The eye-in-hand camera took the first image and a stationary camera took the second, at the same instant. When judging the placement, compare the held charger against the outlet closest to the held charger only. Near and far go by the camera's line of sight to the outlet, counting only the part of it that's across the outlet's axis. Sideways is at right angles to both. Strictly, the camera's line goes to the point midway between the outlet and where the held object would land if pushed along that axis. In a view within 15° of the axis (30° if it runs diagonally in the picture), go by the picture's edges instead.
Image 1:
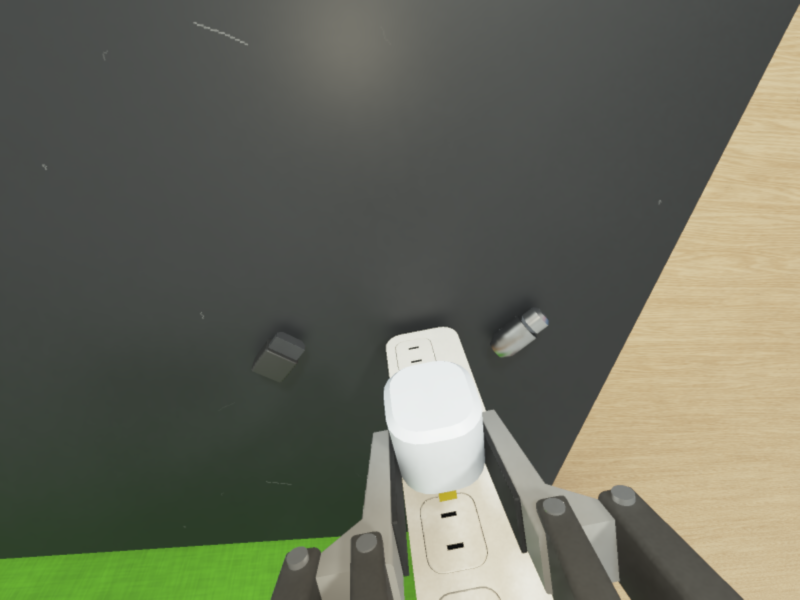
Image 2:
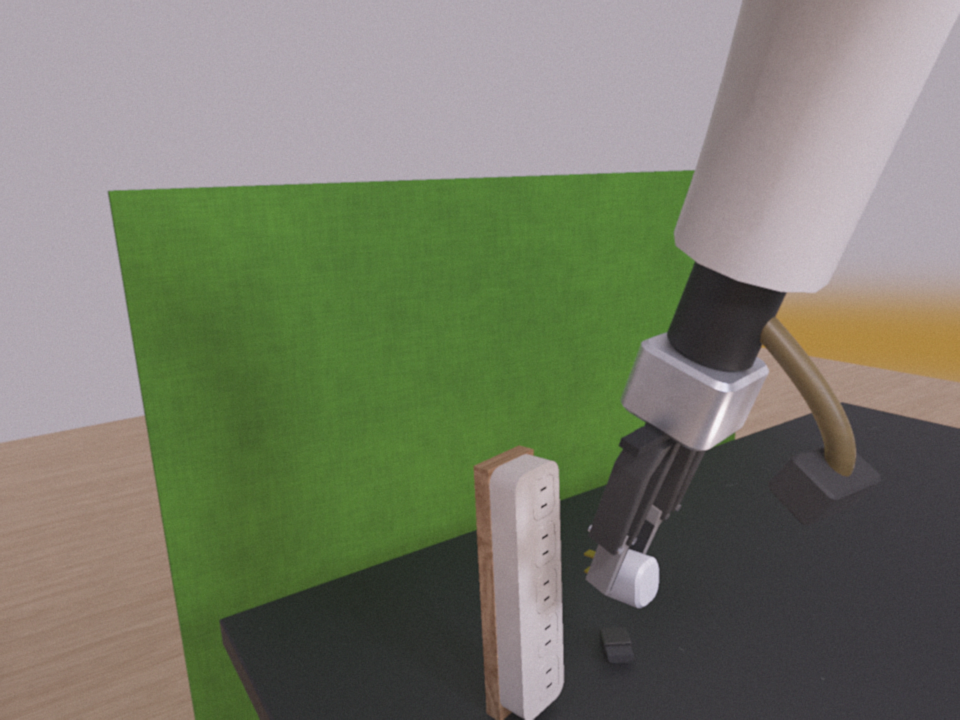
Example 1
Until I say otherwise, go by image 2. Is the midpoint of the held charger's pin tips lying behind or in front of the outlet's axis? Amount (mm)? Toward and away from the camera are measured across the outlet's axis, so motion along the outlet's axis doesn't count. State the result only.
0 mm
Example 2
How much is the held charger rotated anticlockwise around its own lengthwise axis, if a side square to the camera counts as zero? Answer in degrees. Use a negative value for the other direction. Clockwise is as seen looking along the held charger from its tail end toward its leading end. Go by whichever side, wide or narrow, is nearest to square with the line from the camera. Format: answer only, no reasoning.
34
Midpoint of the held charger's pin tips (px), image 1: (444, 482)
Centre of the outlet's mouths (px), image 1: (452, 530)
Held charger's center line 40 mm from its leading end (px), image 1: (432, 409)
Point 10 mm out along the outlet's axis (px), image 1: (449, 517)
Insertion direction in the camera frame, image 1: [0.16, 0.81, 0.56]
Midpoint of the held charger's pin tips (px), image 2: (586, 560)
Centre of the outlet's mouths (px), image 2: (545, 544)
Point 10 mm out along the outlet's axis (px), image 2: (556, 549)
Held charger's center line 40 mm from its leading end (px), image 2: (638, 580)
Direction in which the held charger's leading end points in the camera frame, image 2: [-0.74, -0.12, 0.66]
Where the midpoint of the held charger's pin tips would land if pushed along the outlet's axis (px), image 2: (544, 545)
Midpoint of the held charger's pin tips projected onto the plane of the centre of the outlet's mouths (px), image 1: (452, 529)
